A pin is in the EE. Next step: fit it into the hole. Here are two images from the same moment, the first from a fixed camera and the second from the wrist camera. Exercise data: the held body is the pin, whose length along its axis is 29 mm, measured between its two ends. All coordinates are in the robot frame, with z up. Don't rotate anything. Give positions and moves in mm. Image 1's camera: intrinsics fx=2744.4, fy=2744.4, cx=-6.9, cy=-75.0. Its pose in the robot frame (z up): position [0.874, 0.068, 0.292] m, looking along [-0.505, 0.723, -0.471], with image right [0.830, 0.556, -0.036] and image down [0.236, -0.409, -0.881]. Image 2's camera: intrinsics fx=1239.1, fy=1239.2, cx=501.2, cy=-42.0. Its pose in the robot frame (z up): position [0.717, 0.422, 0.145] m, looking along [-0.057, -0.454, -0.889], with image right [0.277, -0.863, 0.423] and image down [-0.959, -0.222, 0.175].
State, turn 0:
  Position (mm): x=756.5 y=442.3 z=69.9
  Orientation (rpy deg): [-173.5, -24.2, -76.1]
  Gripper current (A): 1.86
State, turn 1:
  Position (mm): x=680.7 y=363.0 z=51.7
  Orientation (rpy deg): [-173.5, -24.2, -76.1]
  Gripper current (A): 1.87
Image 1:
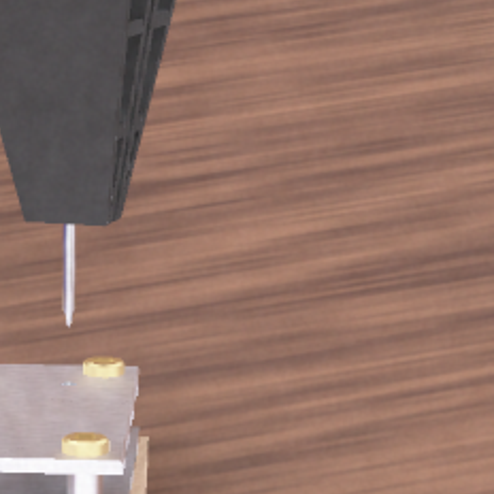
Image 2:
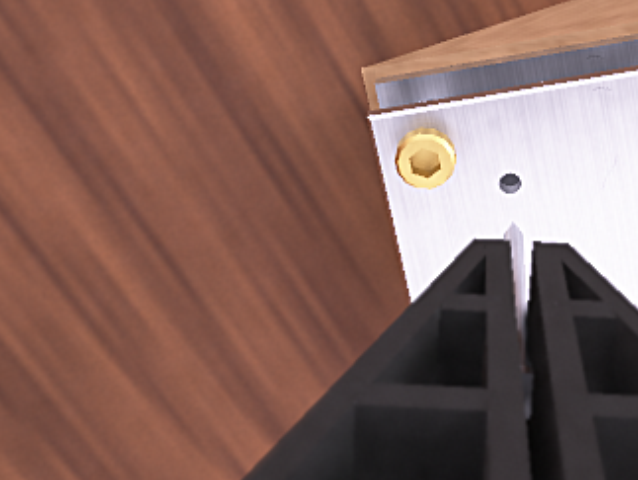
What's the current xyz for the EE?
x=680.7 y=363.0 z=51.7
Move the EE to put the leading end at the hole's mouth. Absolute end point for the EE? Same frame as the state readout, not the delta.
x=682.5 y=359.8 z=43.4
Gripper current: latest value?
1.87 A
